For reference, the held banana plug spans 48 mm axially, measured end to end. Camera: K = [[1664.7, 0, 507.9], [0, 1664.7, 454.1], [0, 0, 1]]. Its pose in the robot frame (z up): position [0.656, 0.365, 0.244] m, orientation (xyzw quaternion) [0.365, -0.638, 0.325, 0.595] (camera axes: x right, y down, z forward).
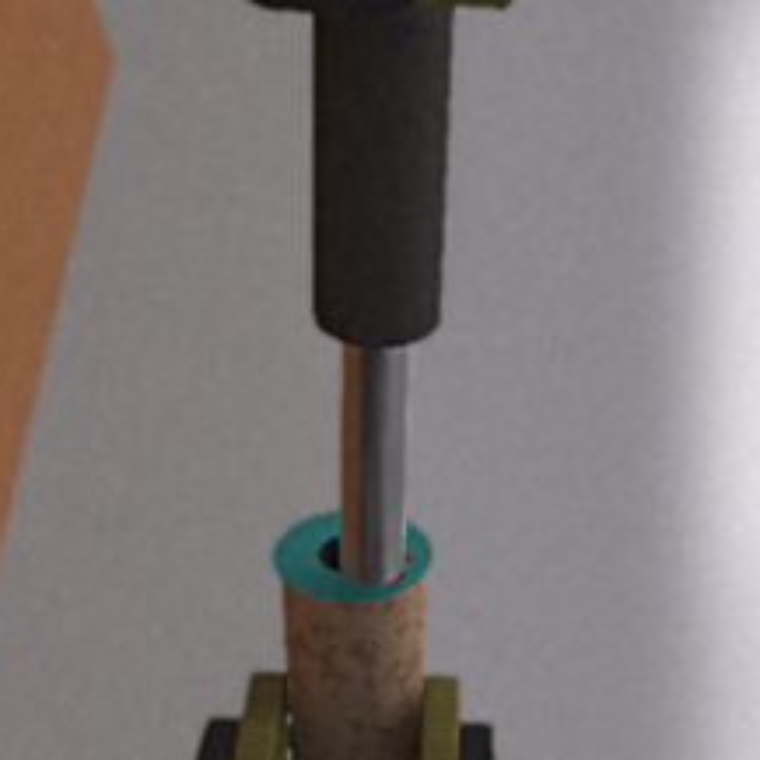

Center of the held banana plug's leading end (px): (371, 572)
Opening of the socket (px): (352, 553)
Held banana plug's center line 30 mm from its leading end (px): (381, 114)
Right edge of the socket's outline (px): (387, 553)
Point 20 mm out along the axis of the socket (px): (345, 267)
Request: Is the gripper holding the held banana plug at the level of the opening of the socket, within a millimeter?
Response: Yes
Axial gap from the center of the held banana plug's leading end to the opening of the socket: 1 mm
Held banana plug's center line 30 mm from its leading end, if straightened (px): (364, 108)
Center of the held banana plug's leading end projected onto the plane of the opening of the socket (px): (371, 579)
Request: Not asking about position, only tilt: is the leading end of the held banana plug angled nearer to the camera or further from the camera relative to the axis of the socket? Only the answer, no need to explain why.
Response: Further
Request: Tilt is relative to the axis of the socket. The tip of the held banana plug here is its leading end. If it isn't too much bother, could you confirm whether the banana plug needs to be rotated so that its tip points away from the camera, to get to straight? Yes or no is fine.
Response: No
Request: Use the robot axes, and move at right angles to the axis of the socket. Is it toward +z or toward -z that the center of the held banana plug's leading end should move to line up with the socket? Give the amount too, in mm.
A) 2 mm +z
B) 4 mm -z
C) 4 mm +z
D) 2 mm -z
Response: D
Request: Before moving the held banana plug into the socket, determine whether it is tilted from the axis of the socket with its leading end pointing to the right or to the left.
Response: Left
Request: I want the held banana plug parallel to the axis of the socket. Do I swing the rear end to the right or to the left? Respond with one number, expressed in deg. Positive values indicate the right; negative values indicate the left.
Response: -1.7
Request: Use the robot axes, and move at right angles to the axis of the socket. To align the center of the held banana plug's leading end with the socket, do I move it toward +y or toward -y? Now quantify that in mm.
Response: -y, 3 mm
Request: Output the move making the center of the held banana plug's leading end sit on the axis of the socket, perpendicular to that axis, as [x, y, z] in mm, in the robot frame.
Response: [0.1, -2.6, -1.6]
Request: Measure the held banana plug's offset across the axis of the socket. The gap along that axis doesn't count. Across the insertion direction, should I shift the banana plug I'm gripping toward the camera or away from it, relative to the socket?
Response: I should shift it away from the camera.
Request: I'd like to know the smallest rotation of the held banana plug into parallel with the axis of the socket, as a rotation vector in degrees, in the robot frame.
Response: [0, 2, -1]
